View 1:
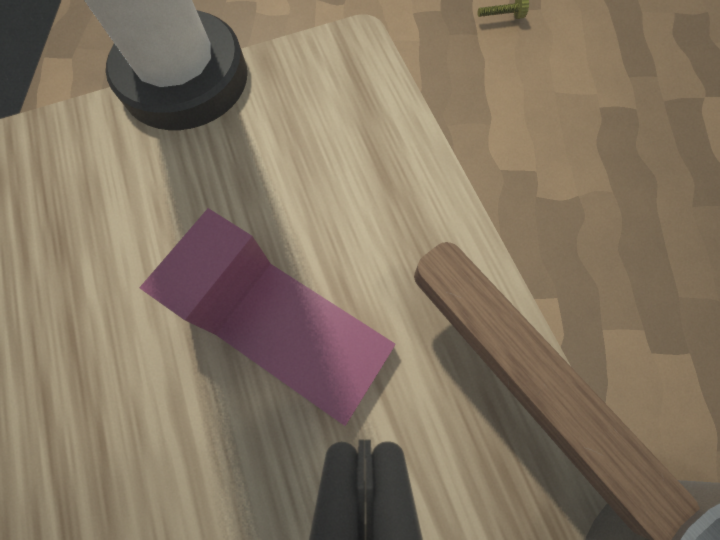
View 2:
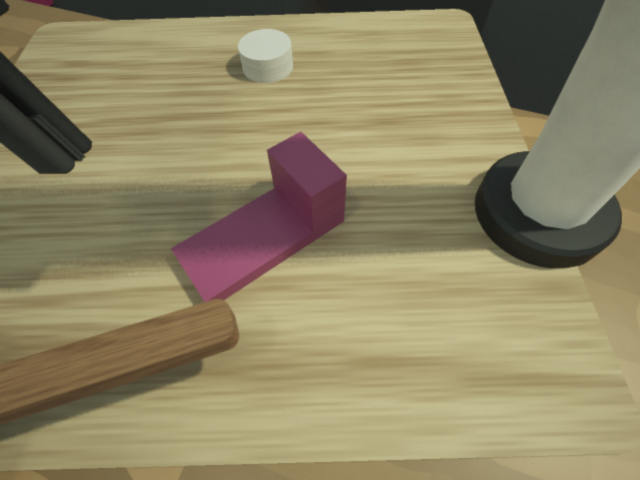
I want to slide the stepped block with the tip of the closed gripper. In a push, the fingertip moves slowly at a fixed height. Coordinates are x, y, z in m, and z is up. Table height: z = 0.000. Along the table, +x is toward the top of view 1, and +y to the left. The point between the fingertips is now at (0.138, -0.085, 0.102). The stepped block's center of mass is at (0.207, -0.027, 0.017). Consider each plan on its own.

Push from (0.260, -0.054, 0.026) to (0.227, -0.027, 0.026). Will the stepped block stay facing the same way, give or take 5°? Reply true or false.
false

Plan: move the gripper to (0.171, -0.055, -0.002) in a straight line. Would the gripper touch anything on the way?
Yes

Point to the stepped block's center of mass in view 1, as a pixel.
(255, 305)

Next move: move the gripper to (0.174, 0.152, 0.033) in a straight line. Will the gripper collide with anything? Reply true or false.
false

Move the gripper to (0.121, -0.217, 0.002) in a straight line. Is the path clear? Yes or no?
No
